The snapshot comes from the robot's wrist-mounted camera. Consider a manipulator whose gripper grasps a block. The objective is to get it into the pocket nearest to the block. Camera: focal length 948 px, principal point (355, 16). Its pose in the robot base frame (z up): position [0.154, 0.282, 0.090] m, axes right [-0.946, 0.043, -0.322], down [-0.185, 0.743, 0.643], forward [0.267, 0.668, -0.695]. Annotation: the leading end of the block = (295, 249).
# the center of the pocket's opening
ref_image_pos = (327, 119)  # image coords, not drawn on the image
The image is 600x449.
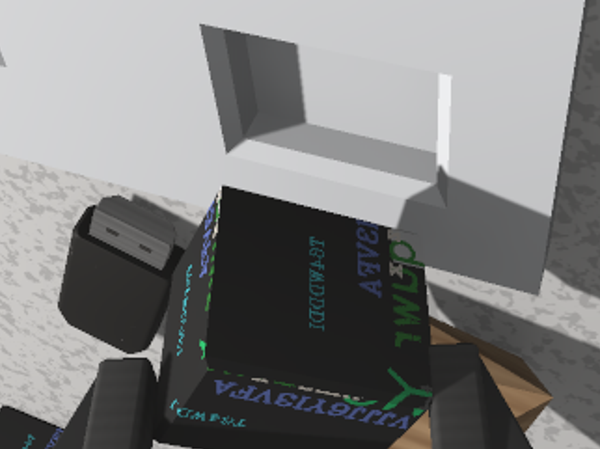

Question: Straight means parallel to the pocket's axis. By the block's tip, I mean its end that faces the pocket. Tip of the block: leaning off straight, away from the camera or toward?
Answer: Away
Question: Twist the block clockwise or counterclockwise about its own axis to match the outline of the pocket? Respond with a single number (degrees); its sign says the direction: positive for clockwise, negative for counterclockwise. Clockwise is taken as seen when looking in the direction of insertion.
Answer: -26.6
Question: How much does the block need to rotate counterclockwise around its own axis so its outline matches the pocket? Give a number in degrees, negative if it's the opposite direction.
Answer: +26.6
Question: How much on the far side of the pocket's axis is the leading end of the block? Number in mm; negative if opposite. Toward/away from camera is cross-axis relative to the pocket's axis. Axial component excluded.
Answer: +11.7
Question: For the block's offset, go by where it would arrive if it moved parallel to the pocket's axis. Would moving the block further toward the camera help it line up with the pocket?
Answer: Yes
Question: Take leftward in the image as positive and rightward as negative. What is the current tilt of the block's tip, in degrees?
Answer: 19.0°
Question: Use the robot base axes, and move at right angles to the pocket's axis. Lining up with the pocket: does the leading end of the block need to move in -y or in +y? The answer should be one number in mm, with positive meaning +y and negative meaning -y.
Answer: -12.1
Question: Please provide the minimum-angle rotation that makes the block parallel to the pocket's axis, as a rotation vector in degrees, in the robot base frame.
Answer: [0, 20, 0]
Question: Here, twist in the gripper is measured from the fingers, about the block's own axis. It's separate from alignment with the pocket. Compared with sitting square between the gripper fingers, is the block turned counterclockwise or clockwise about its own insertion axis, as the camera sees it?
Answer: Clockwise
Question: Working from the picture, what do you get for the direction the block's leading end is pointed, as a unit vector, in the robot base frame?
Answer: [0.35, 0.01, -0.94]
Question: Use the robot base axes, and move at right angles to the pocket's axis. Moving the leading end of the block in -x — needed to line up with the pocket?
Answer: Yes
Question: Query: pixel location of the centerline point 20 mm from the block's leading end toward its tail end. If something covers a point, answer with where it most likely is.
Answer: (291, 408)
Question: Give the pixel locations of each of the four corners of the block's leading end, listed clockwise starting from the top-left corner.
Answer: (226, 185), (412, 232), (355, 304), (181, 265)
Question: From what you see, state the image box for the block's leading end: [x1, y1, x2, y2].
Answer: [181, 185, 412, 304]
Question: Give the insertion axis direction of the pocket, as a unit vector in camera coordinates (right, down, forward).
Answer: [0.32, -0.64, 0.69]
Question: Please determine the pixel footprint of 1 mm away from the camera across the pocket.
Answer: 5.0
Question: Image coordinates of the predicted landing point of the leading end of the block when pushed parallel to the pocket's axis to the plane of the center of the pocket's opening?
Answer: (326, 179)
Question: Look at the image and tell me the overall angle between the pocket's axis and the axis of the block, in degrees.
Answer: 20.3°
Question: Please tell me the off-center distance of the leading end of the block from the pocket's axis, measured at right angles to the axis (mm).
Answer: 12.1 mm
